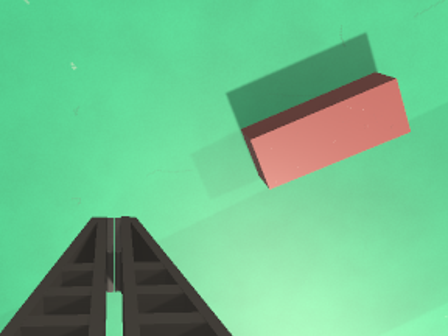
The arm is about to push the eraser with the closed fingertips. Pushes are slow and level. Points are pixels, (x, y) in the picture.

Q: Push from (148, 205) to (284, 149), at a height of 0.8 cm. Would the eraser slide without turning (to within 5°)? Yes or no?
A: Yes
